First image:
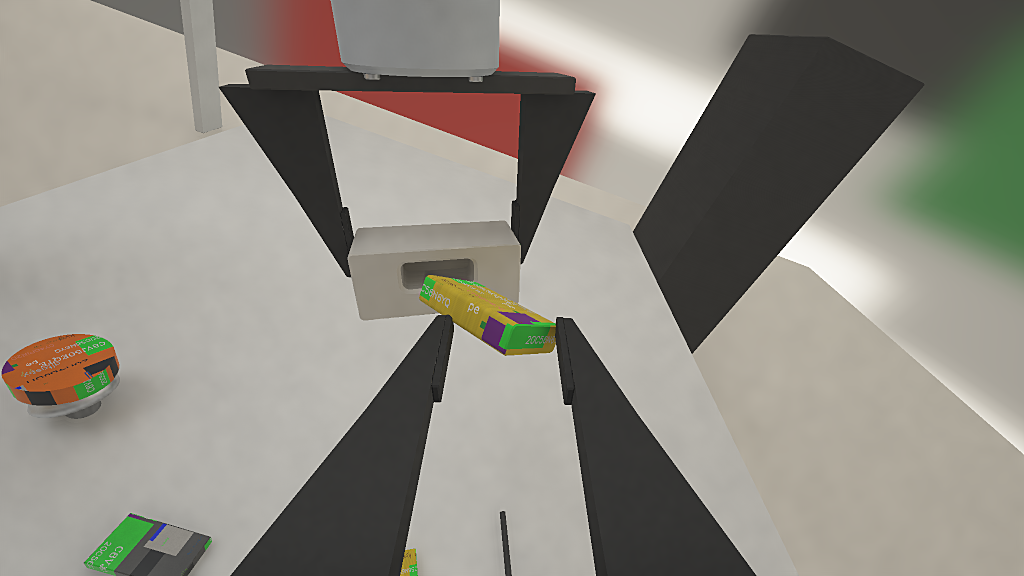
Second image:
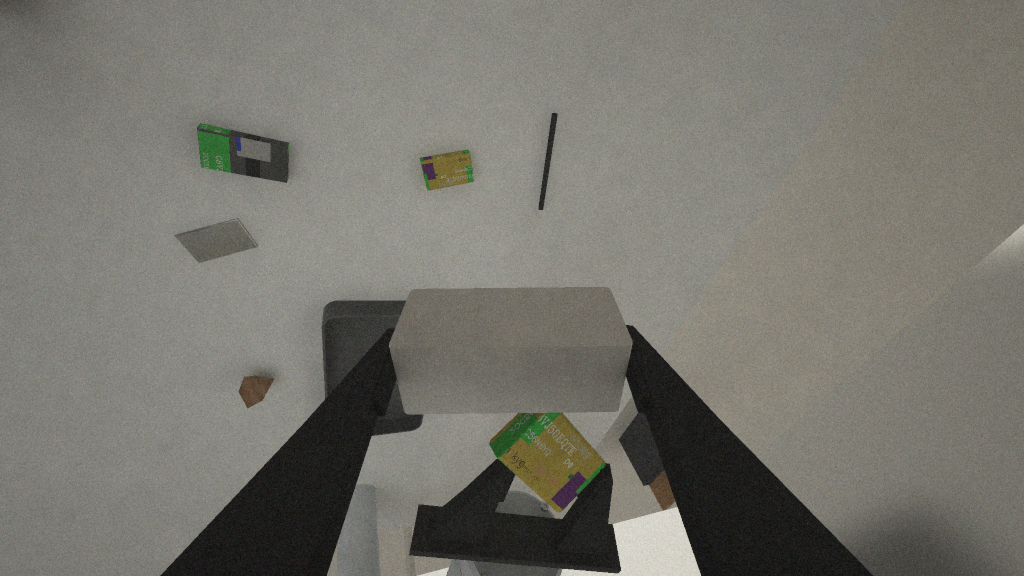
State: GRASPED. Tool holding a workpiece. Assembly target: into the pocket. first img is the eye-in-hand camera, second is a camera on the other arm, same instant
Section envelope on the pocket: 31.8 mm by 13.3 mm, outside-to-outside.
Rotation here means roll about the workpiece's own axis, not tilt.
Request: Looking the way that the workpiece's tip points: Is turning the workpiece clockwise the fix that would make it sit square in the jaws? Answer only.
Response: no
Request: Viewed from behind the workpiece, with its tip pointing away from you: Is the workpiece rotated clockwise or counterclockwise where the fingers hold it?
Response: clockwise
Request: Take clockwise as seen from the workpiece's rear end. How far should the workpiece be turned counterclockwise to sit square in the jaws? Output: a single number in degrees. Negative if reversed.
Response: 27
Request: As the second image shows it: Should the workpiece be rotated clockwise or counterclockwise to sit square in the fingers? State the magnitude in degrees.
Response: 27 deg clockwise
